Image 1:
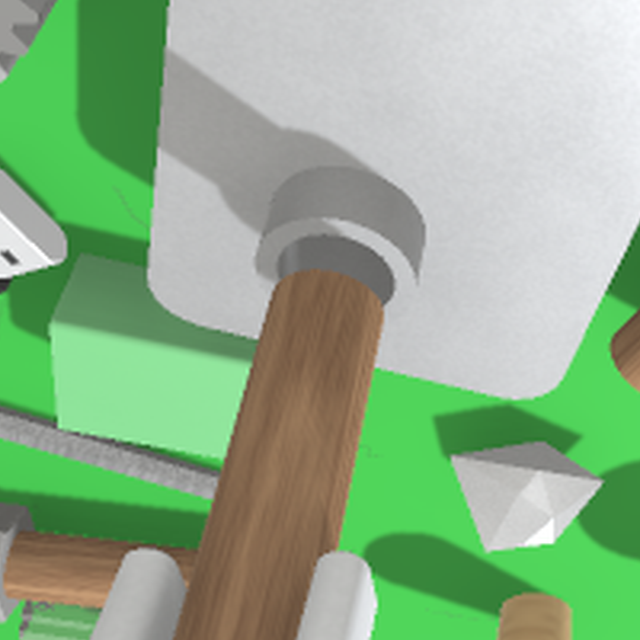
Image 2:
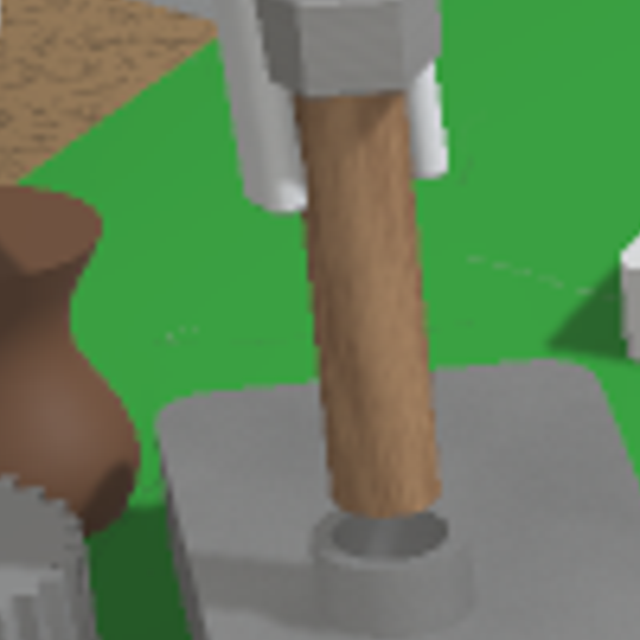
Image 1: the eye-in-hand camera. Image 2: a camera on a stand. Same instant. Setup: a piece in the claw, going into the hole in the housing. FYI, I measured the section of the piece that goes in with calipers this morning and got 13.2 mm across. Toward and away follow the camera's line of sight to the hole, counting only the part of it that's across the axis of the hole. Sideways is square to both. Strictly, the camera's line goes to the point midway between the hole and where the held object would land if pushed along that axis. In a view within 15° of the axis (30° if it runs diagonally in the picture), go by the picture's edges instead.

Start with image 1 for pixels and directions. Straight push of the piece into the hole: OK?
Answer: Yes. It's lined up and straight, so slide it straight in.
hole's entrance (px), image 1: (336, 277)
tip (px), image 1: (328, 308)
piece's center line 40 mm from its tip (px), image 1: (257, 600)
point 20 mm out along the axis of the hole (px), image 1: (305, 402)
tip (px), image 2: (385, 492)
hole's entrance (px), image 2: (390, 533)
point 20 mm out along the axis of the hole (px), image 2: (375, 384)
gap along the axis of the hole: 5.5 mm
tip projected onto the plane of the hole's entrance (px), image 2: (389, 532)
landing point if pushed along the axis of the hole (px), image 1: (336, 276)
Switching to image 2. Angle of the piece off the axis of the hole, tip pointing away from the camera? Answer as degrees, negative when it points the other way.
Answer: 0
